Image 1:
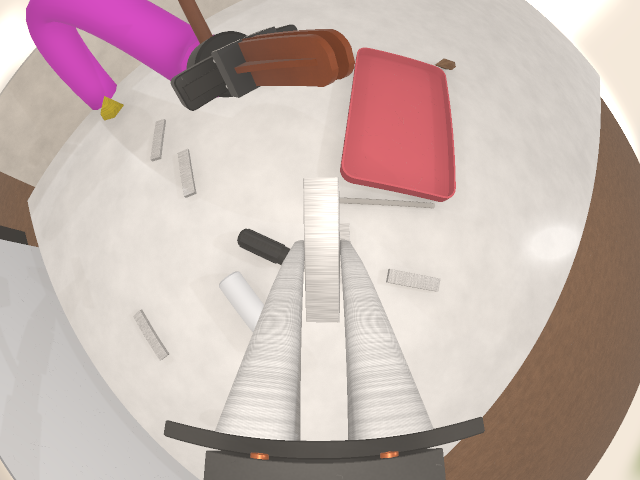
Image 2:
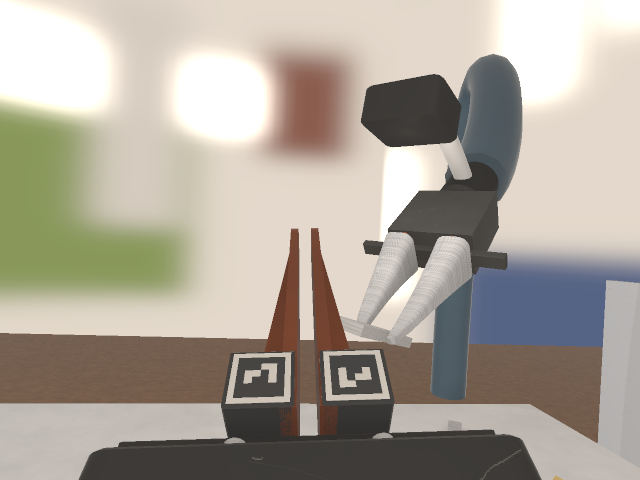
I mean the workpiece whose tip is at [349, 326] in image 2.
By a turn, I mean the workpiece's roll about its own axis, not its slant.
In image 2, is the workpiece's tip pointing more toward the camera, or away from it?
toward

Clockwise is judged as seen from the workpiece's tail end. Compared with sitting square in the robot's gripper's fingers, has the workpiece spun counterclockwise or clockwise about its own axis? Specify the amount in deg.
counterclockwise, 6°
